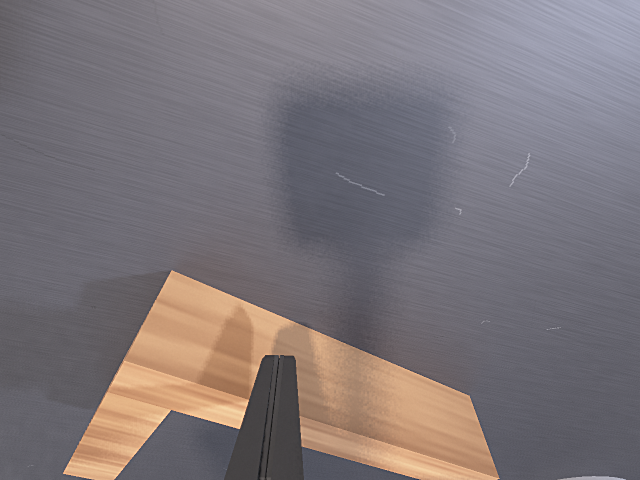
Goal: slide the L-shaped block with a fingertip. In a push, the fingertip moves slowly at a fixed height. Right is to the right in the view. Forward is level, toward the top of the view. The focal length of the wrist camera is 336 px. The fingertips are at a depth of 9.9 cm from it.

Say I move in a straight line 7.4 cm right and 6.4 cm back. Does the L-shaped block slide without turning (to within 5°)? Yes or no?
Yes

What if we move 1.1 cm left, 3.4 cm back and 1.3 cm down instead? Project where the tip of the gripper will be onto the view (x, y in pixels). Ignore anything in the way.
[261, 378]

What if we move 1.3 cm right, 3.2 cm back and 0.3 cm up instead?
[322, 420]
